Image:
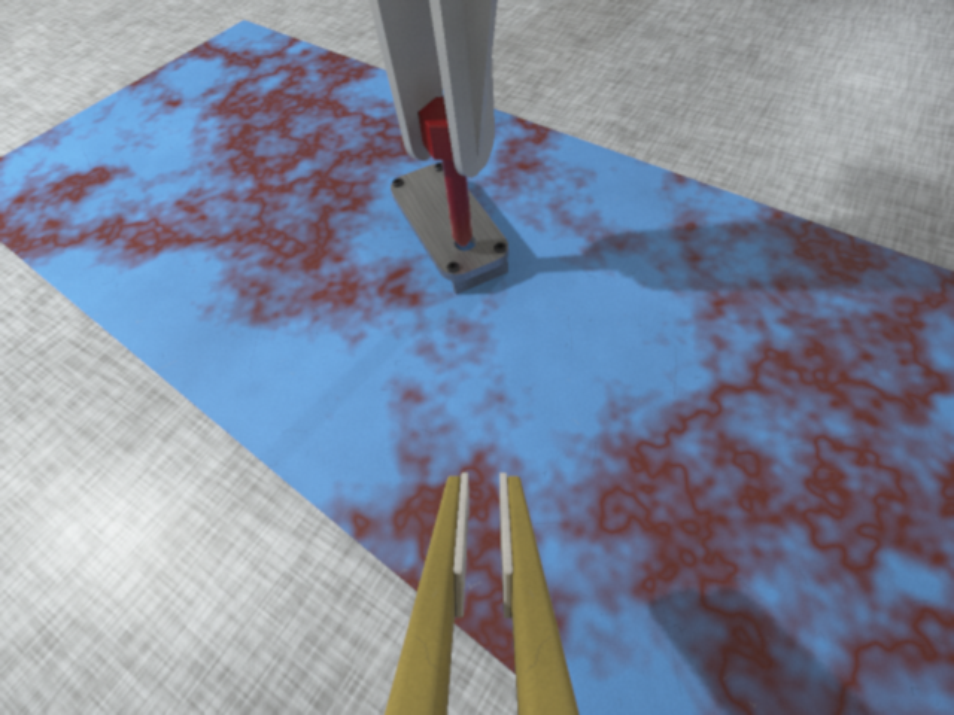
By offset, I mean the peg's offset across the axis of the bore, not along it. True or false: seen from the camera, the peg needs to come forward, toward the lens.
False
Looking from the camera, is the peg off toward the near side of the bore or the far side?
Near side
